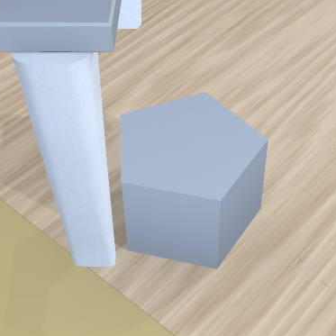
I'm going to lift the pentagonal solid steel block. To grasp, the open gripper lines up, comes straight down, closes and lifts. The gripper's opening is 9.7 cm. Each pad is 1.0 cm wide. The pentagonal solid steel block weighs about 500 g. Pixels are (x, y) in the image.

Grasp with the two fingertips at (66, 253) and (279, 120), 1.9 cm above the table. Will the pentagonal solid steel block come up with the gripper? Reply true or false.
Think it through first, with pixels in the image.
Way in: clear.
The fingers overlap it by 1.7 cm from their tips.
Width at the pads: 4.9 cm
Once gripped, the pads press on it head-on.
Weight: about 500 g
Center of mass: (187, 179), 0.4 cm horizontally from the middle of where it's gripped
The pads can hold that.
Answer: true
